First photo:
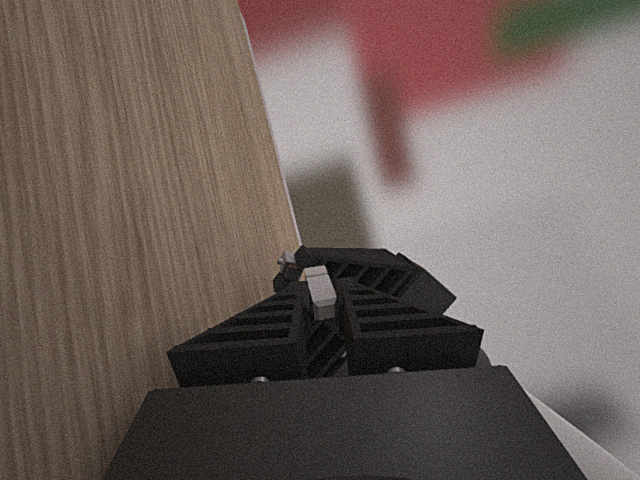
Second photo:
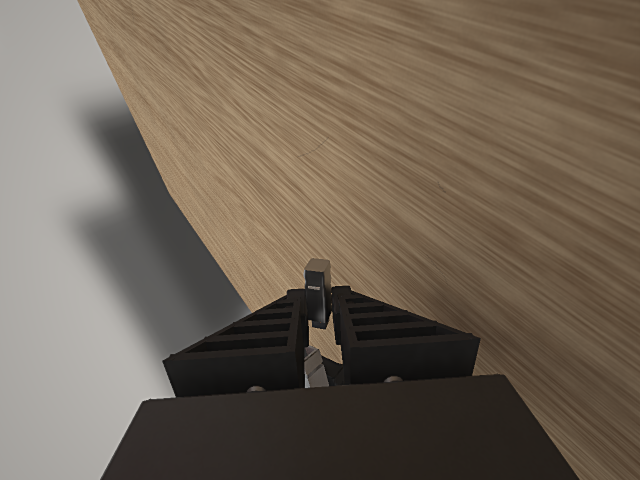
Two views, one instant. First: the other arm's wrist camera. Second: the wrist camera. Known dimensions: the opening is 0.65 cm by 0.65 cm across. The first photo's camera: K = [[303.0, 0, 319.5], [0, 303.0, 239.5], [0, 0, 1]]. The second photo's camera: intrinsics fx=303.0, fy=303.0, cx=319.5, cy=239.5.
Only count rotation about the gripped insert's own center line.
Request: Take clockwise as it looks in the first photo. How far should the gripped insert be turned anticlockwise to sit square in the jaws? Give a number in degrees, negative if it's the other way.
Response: -19

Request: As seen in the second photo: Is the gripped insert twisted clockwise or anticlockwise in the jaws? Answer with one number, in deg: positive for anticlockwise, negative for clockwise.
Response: -19
